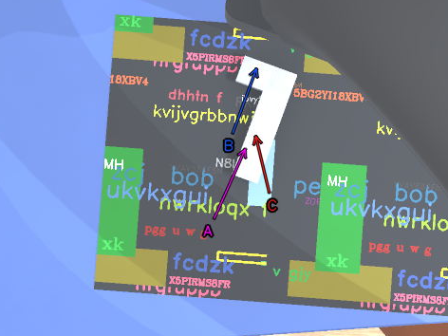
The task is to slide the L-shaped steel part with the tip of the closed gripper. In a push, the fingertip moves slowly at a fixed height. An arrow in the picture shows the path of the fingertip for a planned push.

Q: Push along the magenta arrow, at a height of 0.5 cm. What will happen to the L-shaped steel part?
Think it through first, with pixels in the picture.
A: The push goes from [214, 218] to [245, 149].
In the picture, it goes mostly up.
The center of mass is at [262, 114].
The push's line passes through the center of mass.
Pushing up, through the center of mass, slides it with almost no turn.
Answer: It slides along with almost no turn.
